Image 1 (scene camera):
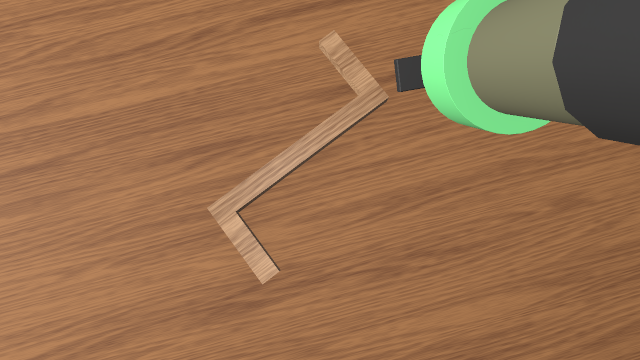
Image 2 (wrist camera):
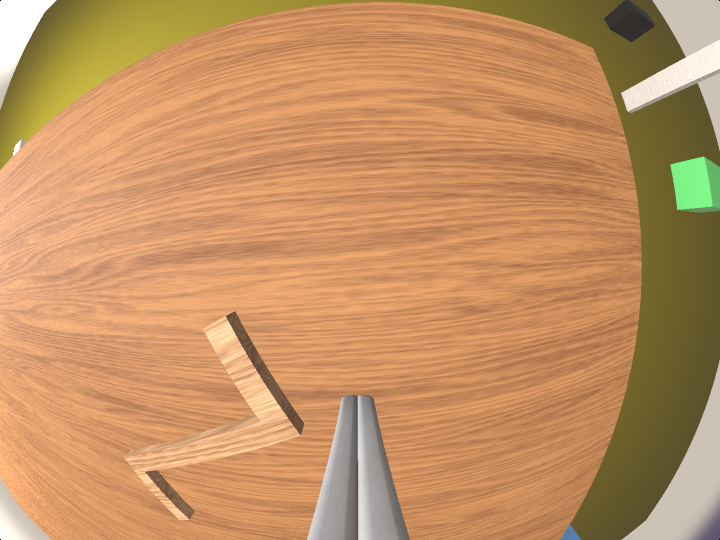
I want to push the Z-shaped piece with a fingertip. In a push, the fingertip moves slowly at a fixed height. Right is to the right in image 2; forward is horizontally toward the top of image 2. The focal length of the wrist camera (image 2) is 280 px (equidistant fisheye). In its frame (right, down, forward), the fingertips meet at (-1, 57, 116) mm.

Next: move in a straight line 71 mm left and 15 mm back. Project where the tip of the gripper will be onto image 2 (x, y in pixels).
(218, 413)

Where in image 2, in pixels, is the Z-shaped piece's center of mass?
(192, 449)

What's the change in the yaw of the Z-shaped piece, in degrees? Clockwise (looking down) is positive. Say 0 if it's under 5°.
-9
